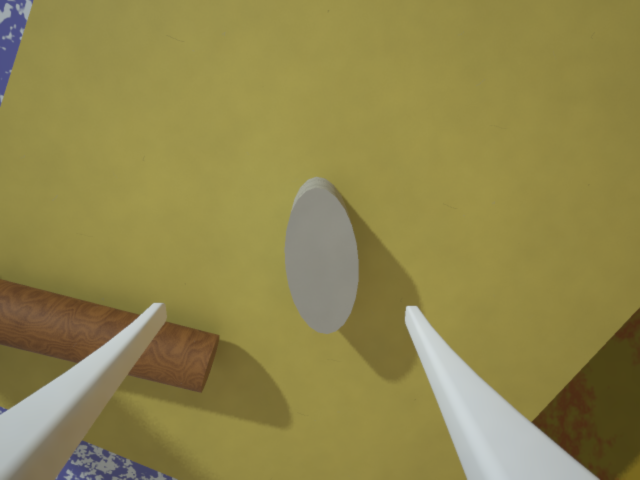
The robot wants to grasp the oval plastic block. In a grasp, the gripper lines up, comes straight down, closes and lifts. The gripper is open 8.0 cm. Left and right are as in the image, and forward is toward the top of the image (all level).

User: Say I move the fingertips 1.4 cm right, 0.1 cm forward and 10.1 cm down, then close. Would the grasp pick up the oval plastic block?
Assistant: No.
